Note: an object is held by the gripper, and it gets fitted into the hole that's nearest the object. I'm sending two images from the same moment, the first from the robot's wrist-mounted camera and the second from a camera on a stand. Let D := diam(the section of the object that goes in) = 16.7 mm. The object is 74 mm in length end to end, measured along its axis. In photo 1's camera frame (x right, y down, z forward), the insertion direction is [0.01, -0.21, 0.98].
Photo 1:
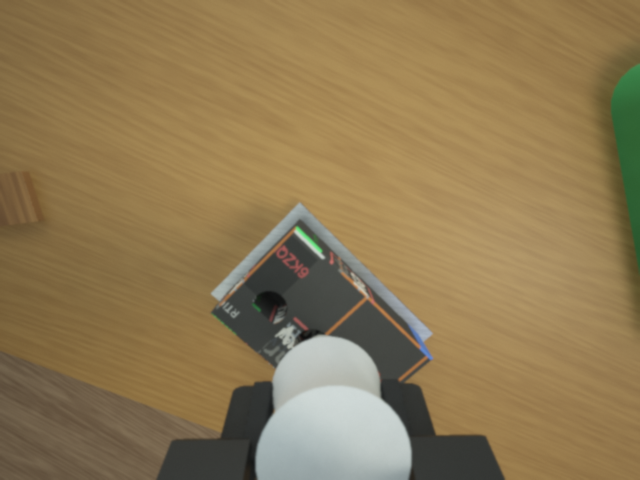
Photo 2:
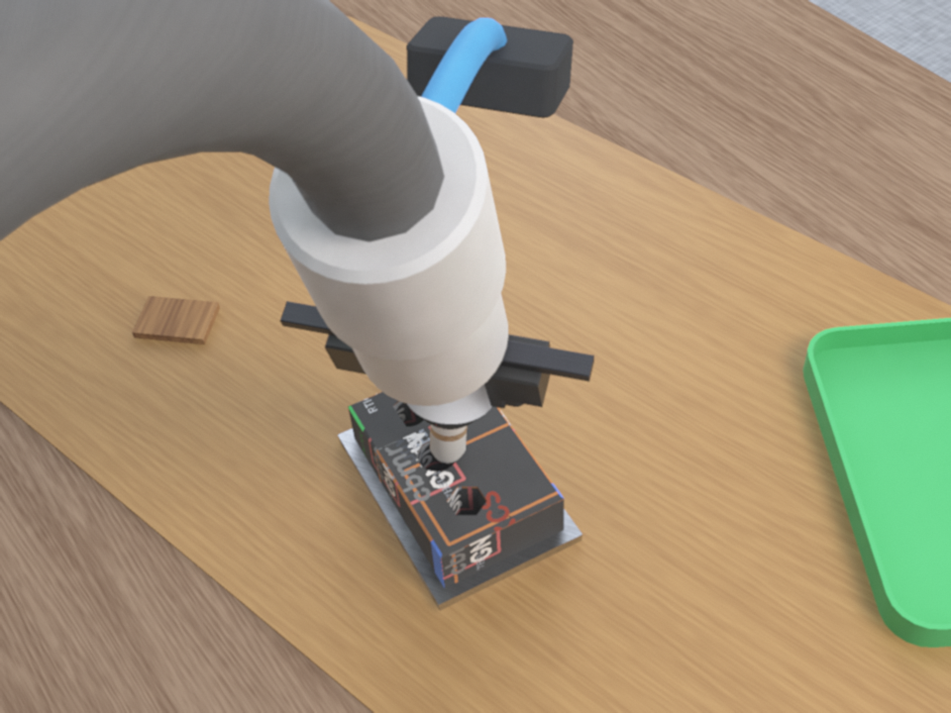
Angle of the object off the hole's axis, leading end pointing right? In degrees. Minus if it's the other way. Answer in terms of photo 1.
-2
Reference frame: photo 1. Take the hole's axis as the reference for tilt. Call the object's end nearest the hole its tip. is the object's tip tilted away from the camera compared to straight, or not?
yes
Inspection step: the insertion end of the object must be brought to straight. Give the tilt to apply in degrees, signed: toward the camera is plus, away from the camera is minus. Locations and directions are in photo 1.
9°
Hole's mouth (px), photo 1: (312, 345)
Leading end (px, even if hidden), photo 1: (321, 347)
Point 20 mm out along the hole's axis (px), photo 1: (310, 370)
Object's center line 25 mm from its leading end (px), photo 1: (324, 372)
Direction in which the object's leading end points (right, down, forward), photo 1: [-0.04, -0.06, 1.00]
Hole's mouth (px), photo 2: (437, 455)
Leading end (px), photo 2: (447, 453)
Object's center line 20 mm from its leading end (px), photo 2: (448, 422)
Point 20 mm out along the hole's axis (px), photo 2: (434, 429)
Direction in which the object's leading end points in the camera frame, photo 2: [-0.04, 0.75, 0.66]
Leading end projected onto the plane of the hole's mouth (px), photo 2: (447, 456)
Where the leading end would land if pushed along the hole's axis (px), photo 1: (321, 345)
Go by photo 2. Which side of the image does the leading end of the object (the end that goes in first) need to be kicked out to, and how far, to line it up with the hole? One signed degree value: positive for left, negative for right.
-6°
